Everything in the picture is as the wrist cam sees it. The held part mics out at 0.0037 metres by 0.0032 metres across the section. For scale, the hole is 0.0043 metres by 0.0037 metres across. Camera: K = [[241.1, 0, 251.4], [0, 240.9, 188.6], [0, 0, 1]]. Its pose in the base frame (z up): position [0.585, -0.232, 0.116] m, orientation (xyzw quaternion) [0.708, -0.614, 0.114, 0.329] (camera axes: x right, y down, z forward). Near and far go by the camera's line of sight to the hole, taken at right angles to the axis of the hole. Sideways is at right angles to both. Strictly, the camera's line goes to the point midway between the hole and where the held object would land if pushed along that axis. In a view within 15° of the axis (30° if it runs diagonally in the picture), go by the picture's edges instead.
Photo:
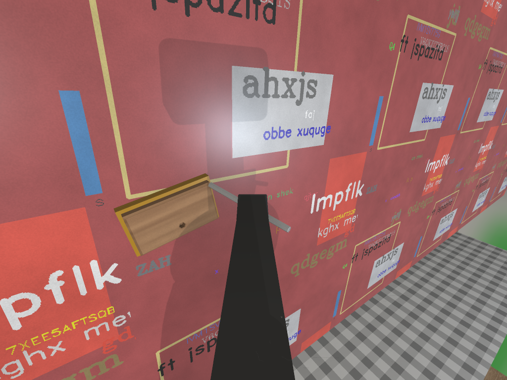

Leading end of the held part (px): (210, 184)
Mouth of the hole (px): (182, 225)
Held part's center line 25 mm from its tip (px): (238, 200)
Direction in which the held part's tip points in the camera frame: [-0.78, -0.40, 0.48]
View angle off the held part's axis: 51.9 degrees
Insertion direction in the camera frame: [-0.57, -0.33, 0.76]
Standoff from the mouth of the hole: 6.4 mm
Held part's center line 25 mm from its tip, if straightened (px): (228, 198)
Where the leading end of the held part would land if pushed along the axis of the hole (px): (205, 181)

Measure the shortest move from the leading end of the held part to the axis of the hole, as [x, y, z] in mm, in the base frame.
[-31.9, 11.4, 0.0]

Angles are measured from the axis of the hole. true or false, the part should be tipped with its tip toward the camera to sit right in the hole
false

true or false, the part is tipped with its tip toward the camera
true

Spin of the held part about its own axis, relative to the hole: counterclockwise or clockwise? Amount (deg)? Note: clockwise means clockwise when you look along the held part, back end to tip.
Can't tell exactly from this view: probably between 16.0 degrees clockwise and 34.0 degrees counterclockwise. I'd look again from closer, or from another side.

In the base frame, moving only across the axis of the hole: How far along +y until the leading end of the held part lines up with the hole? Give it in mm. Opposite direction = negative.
+11.4

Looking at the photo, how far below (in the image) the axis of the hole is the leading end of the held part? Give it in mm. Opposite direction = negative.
-31.7

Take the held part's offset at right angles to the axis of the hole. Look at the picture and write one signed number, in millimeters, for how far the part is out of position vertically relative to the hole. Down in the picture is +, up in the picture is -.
-31.7 mm

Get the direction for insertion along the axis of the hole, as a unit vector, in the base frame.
[0.00, 0.00, -1.00]
